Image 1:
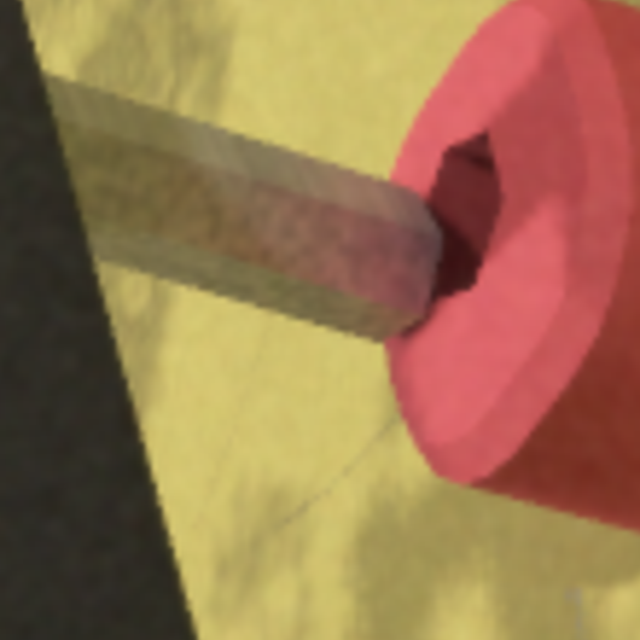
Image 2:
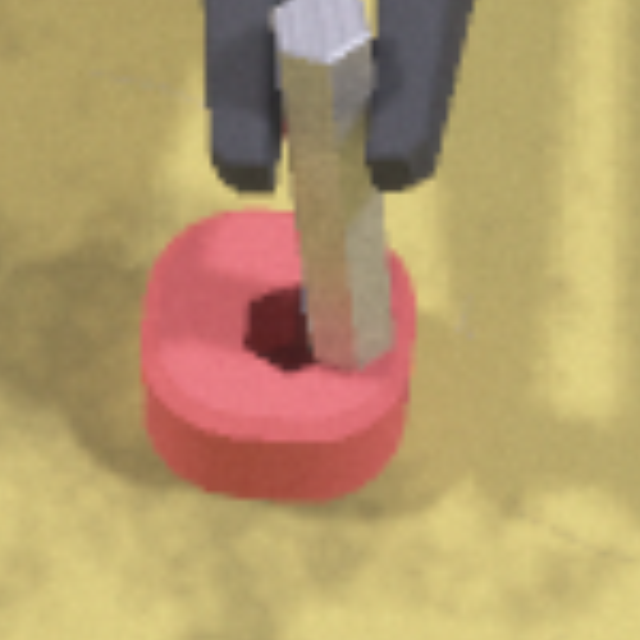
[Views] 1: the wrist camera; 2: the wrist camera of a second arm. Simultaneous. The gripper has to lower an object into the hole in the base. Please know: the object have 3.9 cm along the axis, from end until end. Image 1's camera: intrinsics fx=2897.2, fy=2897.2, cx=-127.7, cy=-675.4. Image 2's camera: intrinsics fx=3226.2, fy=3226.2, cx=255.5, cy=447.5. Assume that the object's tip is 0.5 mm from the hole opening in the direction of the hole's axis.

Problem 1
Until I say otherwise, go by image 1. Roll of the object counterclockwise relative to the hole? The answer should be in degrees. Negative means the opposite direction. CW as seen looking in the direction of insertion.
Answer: 13
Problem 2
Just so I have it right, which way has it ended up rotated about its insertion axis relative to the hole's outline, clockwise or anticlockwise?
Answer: Anticlockwise
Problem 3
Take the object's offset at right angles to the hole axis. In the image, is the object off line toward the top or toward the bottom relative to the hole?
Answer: Toward the bottom
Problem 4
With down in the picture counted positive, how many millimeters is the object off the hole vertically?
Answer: 3.0 mm
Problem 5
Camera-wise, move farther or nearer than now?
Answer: Nearer
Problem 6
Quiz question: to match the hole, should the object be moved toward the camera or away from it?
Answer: Toward it
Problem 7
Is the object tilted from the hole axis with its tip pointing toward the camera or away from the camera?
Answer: Away
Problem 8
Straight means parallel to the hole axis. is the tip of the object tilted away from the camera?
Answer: yes
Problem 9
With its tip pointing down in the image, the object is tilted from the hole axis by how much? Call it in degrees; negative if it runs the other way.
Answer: 1
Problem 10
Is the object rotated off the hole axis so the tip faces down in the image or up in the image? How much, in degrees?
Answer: Down, 1°
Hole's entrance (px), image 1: (459, 216)
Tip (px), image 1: (403, 267)
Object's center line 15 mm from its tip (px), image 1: (138, 186)
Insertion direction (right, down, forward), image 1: [0.93, 0.32, 0.18]
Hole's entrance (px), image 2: (292, 328)
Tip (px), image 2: (350, 335)
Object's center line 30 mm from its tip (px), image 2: (327, 98)
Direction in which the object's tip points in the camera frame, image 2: [0.08, 0.54, 0.84]
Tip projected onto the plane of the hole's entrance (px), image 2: (350, 338)
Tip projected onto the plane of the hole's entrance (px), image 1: (413, 270)
